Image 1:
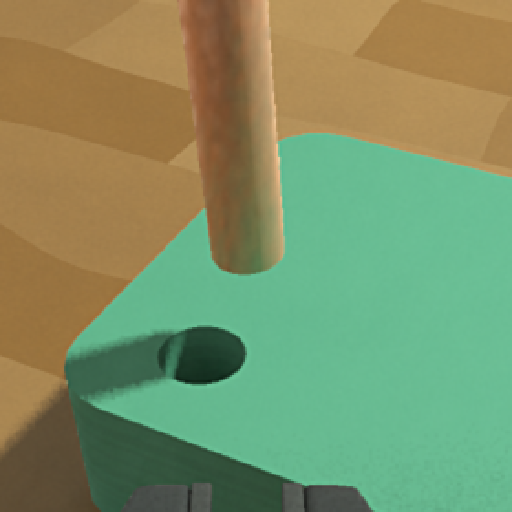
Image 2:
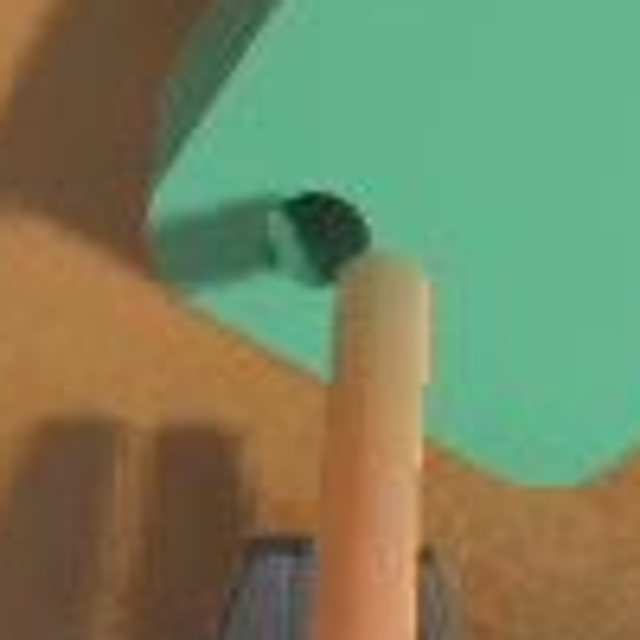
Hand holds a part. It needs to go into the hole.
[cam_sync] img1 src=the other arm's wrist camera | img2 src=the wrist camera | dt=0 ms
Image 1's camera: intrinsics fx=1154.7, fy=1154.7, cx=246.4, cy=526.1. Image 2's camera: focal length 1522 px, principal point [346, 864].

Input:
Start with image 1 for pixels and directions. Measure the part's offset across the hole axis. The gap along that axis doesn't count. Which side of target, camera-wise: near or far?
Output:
Far.
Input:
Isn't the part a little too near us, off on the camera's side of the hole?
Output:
No
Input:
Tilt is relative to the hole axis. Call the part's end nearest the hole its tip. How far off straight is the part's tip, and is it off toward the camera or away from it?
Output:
2.5°, away from the camera
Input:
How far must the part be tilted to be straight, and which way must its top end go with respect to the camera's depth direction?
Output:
2.5 degrees, top end away from the camera
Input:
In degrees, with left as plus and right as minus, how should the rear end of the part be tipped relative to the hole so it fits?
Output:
-2.4°
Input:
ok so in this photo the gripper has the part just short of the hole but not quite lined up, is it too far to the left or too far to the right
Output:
too far to the right
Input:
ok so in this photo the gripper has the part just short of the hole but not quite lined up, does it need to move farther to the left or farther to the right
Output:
farther to the left
